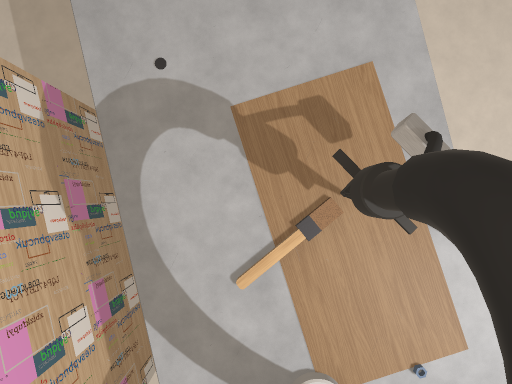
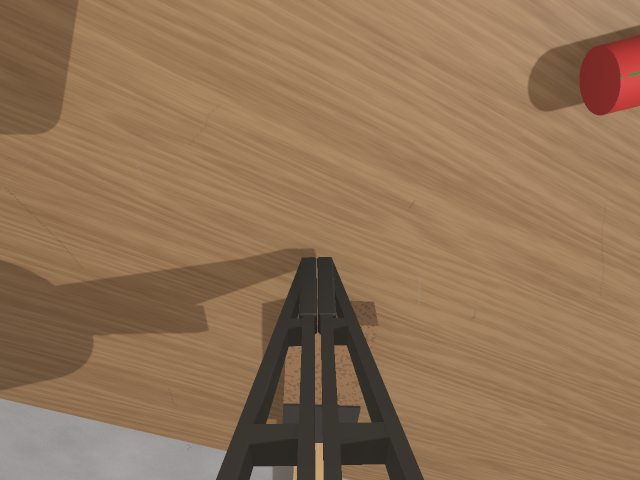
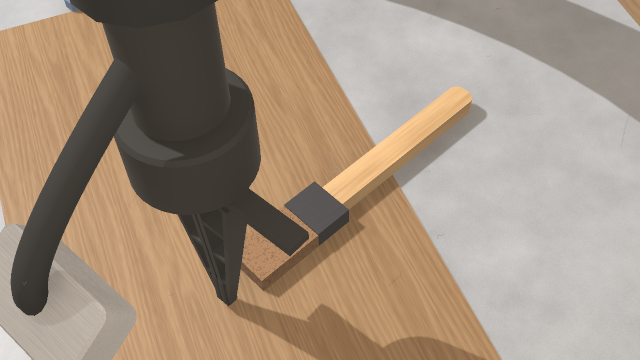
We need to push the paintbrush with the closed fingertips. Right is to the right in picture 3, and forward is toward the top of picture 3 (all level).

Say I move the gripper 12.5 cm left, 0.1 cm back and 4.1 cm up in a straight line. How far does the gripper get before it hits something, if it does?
All the way
